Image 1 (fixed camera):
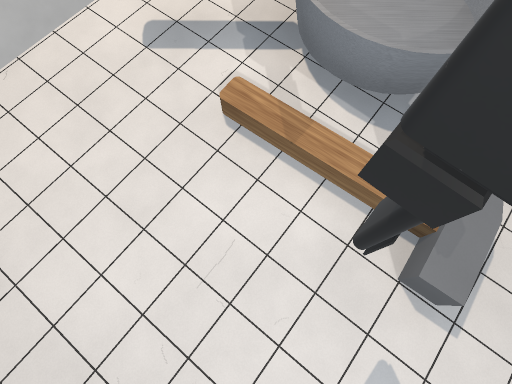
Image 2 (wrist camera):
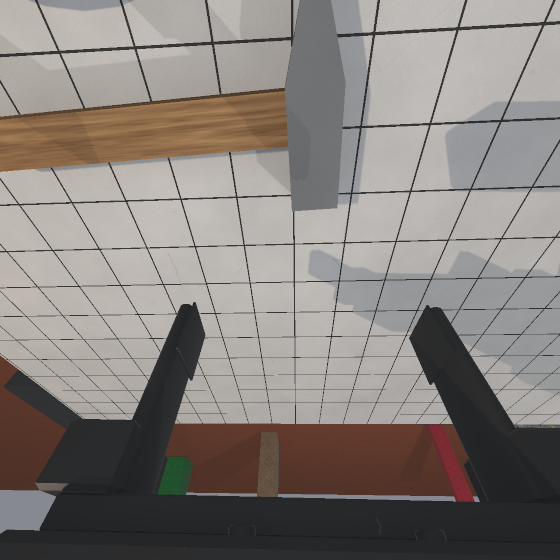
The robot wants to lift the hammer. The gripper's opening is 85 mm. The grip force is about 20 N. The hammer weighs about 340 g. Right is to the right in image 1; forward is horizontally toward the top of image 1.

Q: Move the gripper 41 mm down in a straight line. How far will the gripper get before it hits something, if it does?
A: All the way
